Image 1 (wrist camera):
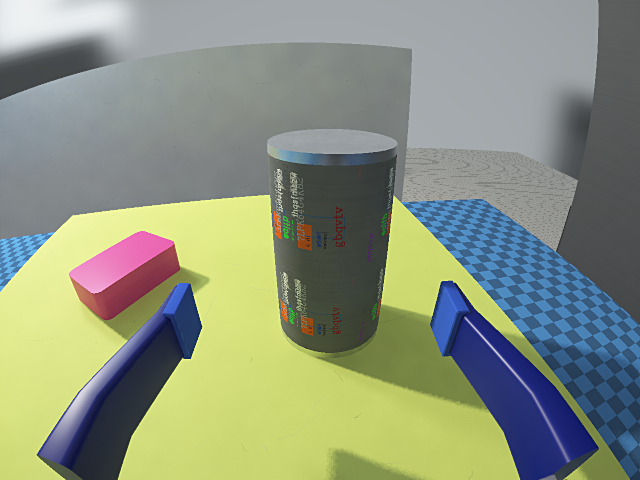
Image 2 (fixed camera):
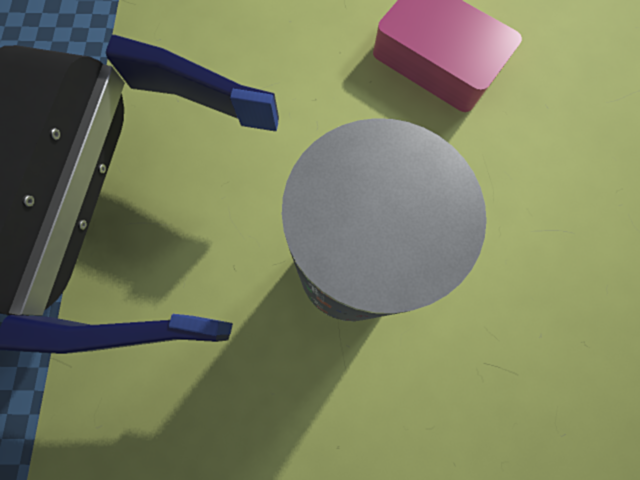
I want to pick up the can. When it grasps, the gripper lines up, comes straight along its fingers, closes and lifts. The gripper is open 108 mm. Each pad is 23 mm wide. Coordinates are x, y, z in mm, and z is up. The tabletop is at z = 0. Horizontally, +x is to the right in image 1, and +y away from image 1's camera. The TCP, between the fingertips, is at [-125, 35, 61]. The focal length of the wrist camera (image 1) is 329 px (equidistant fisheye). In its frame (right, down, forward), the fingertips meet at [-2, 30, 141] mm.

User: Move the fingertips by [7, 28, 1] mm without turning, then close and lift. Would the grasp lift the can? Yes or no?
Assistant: No
